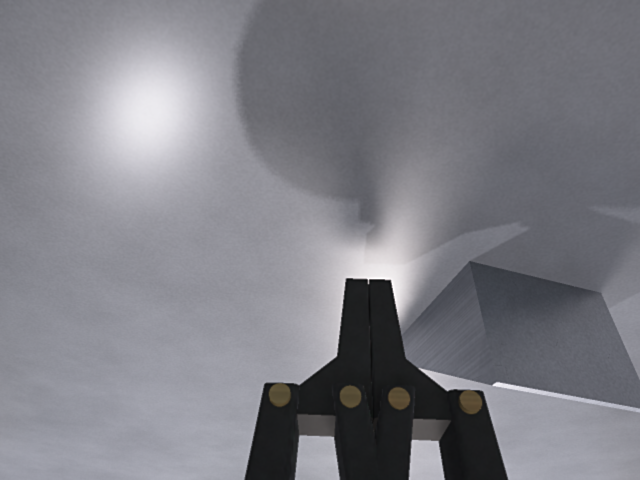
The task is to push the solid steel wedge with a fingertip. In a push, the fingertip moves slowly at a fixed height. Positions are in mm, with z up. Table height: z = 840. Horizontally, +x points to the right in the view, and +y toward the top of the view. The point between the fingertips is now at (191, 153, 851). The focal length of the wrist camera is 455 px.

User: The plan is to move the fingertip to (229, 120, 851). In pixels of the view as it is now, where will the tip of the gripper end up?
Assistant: (476, 354)

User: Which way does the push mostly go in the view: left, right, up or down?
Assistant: right

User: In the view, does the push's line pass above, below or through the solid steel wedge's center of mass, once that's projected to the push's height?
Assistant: Below it

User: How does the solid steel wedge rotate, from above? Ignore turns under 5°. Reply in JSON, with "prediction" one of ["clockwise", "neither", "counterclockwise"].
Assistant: {"prediction": "counterclockwise"}

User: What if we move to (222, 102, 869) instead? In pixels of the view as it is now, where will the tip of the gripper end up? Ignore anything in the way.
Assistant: (450, 429)

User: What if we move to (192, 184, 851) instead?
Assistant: (381, 214)

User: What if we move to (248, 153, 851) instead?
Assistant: (577, 300)

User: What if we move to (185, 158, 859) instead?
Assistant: (348, 307)

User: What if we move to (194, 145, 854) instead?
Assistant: (376, 321)
